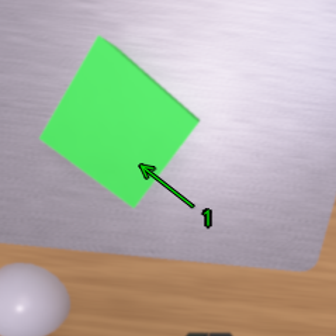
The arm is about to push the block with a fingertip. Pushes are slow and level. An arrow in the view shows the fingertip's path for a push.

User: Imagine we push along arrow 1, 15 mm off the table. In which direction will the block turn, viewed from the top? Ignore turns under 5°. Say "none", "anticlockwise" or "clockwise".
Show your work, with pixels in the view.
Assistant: The push goes from (192, 206) to (141, 166).
In the view, it goes mostly left.
The center of mass is at (125, 128).
The push's line passes below the center of mass.
Pushing left, below the center of mass, turns it clockwise.
Answer: clockwise
